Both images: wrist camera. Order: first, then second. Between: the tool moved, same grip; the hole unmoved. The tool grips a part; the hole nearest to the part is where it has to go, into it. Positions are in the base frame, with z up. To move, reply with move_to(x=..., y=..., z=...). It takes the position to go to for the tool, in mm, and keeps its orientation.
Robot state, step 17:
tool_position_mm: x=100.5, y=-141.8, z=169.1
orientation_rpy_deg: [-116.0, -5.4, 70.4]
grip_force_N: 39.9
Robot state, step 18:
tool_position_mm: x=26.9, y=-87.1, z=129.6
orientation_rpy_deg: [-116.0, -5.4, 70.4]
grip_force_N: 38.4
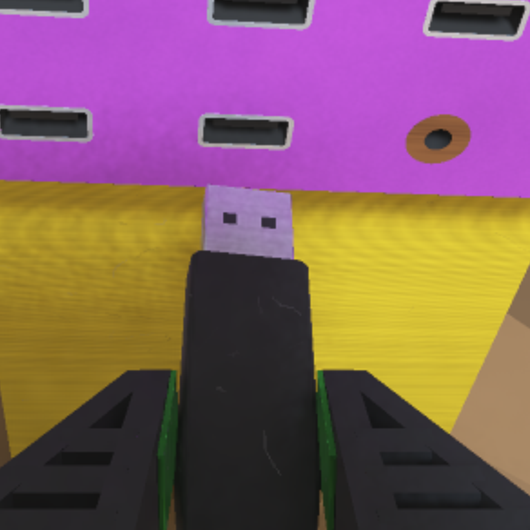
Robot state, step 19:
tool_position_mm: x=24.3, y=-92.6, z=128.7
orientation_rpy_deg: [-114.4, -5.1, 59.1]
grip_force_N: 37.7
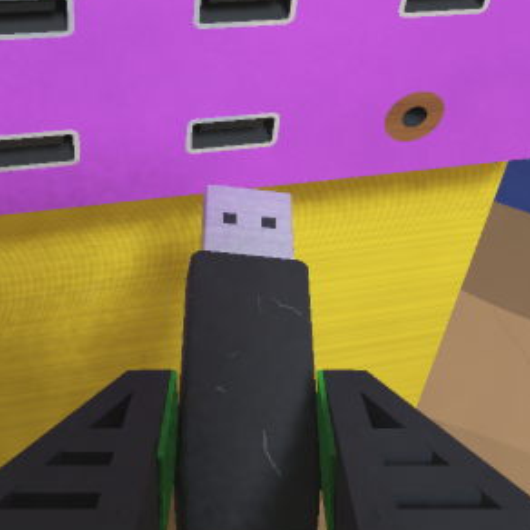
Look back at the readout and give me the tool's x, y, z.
x=24.3, y=-92.6, z=128.7
